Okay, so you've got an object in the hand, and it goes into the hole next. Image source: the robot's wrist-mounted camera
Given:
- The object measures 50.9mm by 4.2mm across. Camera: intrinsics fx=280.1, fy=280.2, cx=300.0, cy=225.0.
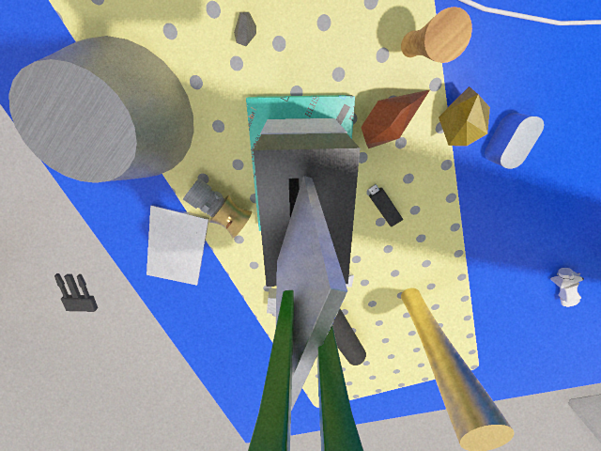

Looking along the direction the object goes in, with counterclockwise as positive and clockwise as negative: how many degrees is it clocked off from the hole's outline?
-17°

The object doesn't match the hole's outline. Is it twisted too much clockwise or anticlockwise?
clockwise

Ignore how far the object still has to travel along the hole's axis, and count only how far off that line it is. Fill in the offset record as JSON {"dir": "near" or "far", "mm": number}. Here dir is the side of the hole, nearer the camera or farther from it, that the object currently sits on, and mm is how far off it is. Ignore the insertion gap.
{"dir": "near", "mm": 2.2}

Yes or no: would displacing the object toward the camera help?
No

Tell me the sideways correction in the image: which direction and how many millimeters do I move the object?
Right, 0.9 mm

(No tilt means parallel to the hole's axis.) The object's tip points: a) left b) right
a

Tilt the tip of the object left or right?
Right

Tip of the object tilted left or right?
Left

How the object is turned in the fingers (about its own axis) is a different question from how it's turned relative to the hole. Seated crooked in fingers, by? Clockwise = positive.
+17°
